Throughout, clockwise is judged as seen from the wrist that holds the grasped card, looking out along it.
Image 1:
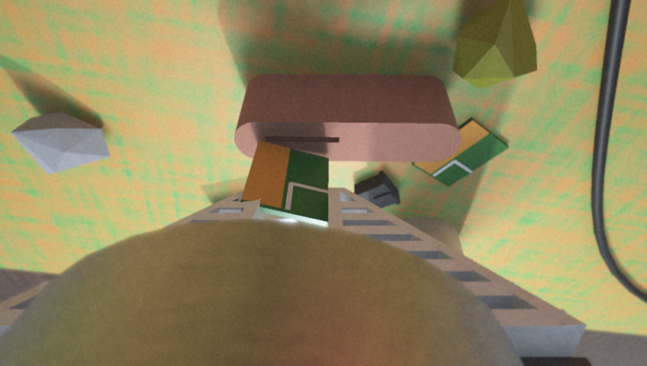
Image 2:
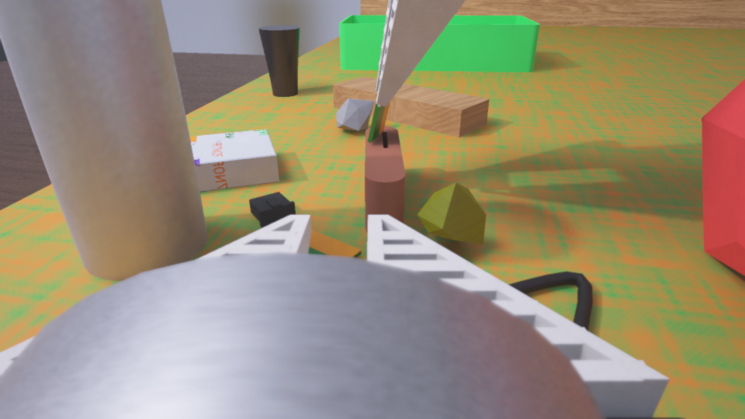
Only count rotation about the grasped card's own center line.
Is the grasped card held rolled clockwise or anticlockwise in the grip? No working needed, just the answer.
clockwise

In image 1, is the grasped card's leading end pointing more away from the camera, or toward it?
away
